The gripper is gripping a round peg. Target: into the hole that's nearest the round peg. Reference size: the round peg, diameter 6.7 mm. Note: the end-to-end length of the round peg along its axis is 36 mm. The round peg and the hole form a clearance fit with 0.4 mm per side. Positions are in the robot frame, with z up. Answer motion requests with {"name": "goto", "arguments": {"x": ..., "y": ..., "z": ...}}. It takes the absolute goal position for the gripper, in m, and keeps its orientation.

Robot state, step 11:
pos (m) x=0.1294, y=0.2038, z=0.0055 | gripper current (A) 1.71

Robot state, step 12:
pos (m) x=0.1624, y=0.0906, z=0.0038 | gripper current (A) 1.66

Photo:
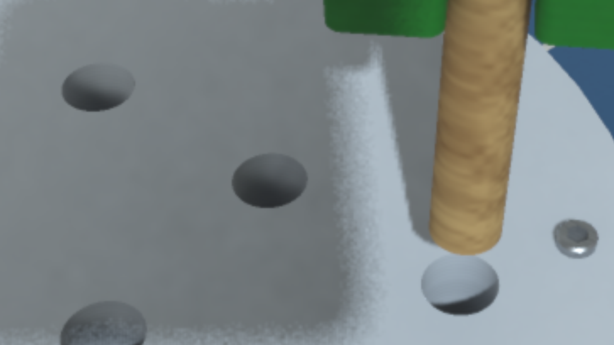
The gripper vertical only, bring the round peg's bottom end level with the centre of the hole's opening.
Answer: {"name": "goto", "arguments": {"x": 0.1624, "y": 0.0906, "z": -0.0041}}
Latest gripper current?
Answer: 1.66 A
